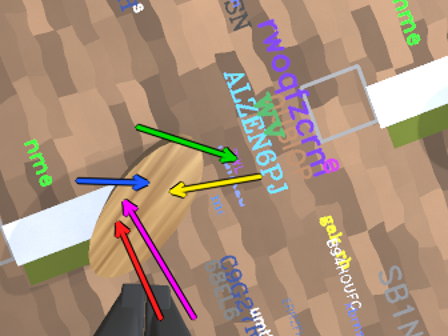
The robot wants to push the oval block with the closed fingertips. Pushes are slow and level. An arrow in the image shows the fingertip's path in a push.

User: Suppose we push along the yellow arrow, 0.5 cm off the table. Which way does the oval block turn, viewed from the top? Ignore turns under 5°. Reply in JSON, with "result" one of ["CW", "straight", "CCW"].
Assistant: {"result": "CCW"}
